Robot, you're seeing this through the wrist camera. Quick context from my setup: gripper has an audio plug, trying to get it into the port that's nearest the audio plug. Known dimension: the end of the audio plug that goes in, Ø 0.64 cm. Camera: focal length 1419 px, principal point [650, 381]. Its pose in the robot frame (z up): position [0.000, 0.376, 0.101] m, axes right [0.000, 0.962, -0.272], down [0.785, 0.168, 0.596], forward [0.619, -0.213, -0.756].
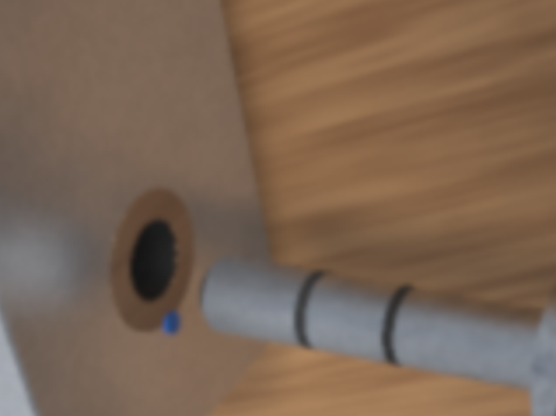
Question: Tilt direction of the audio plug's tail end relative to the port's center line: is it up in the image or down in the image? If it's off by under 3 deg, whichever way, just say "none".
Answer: none
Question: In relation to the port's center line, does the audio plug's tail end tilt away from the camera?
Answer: no
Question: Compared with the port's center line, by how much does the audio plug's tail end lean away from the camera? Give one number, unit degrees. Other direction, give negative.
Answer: -2
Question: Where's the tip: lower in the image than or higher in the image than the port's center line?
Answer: lower
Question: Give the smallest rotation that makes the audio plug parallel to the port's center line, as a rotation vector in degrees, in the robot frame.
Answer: [-2, 0, -1]
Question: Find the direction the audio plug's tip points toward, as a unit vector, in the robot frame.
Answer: [0.01, -1.00, -0.03]
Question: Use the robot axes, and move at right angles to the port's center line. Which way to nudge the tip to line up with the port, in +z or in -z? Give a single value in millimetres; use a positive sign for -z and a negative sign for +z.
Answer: 1
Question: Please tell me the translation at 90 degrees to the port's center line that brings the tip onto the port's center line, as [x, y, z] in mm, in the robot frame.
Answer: [-1.3, 0.0, -1.0]
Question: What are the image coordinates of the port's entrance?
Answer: [153, 260]
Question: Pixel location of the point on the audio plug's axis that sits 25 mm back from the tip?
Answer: [501, 343]
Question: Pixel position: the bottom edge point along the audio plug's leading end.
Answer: [210, 318]
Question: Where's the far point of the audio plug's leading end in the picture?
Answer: [229, 293]
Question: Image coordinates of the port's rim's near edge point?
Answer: [130, 256]
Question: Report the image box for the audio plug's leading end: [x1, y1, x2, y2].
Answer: [199, 264, 230, 318]
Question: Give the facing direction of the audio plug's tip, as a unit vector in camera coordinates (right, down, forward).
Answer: [-0.95, -0.18, 0.25]
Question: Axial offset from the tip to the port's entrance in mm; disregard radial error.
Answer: 6 mm
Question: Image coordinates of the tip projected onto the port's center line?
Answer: [218, 271]
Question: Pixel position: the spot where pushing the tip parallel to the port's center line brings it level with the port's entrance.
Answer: [150, 280]
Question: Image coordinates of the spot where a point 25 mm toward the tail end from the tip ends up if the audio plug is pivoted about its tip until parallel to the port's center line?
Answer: [505, 341]
